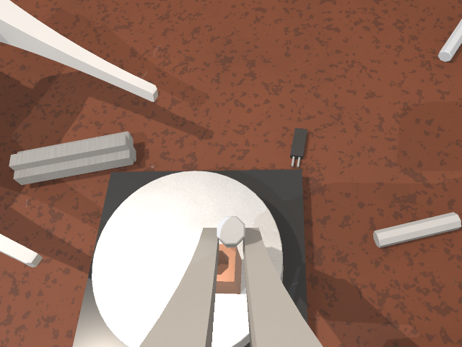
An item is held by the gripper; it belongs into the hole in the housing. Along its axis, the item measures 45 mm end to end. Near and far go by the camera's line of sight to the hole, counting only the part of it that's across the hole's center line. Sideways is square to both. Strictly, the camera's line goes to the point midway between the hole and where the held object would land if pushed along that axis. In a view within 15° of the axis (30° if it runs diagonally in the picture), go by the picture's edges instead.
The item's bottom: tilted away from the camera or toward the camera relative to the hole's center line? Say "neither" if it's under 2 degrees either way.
away
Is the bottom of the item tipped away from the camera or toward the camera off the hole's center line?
away
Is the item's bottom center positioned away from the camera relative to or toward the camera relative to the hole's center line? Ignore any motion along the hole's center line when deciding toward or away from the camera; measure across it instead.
away
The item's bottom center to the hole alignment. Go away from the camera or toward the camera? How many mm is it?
toward, 6 mm
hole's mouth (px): (216, 262)
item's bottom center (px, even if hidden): (231, 236)
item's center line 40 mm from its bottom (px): (231, 231)
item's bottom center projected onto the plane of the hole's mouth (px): (232, 240)
